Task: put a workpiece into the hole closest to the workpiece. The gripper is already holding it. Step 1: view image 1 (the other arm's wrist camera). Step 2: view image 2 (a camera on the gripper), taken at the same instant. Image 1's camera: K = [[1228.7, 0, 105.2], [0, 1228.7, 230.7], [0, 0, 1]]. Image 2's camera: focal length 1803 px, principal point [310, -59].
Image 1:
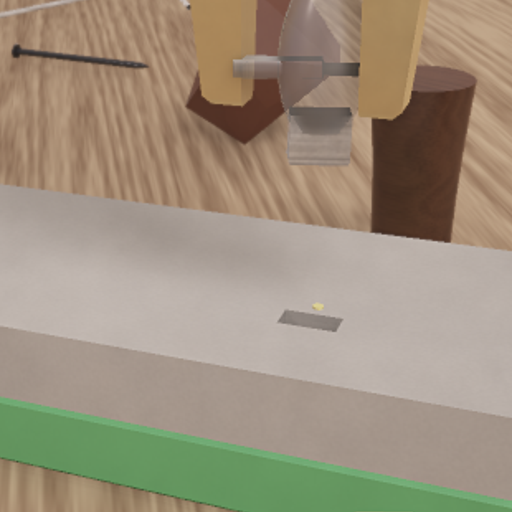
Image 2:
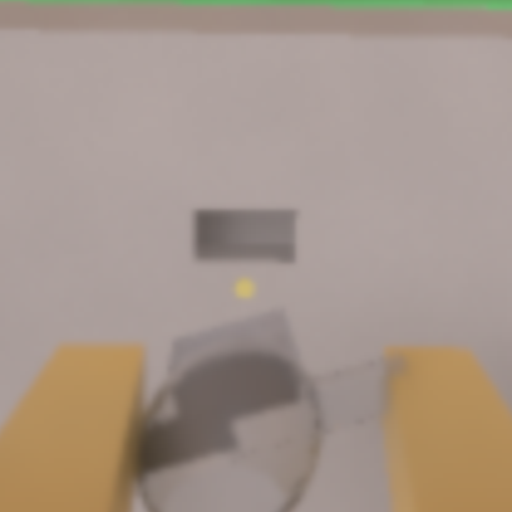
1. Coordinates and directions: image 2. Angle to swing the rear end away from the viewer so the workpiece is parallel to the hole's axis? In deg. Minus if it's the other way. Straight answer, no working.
0

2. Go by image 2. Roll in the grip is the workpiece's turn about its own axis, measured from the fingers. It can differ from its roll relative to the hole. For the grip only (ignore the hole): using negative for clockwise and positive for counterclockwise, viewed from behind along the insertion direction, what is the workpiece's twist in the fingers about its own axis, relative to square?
18°

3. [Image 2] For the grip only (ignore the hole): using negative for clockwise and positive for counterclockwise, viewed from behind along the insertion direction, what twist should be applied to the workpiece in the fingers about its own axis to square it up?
-18°

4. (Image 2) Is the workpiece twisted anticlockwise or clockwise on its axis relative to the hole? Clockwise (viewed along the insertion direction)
Anticlockwise

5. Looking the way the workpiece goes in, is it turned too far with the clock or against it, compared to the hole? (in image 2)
Against it

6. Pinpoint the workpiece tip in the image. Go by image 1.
[317, 160]

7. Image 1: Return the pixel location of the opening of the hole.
[310, 320]

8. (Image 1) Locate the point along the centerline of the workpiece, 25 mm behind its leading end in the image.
[326, 11]

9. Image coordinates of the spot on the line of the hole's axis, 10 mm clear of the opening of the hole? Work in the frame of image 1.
[312, 268]

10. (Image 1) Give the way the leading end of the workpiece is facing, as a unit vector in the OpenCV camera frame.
[0.01, 0.93, 0.37]

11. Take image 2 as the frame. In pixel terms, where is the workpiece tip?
[237, 348]

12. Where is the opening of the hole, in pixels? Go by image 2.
[245, 235]

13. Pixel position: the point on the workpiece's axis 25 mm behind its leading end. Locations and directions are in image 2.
[225, 484]

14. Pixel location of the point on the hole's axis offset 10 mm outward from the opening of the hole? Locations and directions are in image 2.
[242, 269]

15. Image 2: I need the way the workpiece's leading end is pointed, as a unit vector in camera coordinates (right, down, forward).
[0.00, -0.17, 0.98]

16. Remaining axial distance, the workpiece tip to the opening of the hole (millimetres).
29.5 mm

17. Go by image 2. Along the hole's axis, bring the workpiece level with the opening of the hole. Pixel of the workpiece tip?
[245, 235]

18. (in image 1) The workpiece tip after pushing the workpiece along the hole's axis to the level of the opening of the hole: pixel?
[310, 320]
